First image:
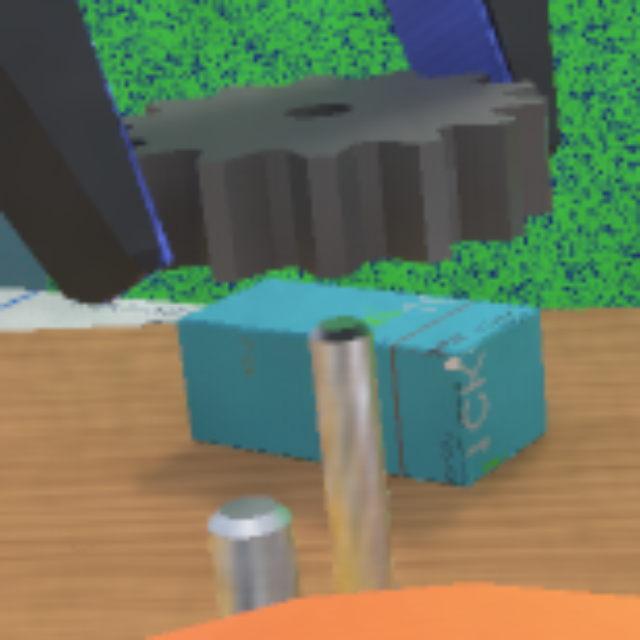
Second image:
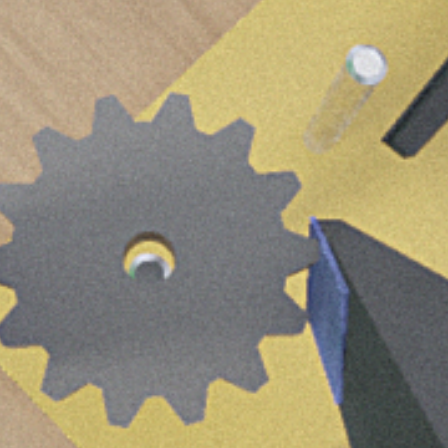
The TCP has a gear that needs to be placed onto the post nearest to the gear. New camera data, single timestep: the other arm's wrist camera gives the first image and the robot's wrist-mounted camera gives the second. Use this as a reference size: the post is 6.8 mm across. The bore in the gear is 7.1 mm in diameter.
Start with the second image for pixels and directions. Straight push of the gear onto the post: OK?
Yes. It's lined up and straight, so push it straight on.
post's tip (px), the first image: [339, 322]
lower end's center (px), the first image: [330, 219]
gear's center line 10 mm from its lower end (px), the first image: [320, 124]
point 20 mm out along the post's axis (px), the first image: [321, 137]
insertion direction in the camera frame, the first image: [0.07, 0.94, 0.33]
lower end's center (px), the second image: [149, 266]
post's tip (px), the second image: [149, 274]
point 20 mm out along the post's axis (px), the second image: [149, 260]
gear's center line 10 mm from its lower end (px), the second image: [149, 258]
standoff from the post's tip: 11.4 mm
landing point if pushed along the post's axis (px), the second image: [149, 273]
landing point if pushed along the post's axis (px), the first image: [340, 323]
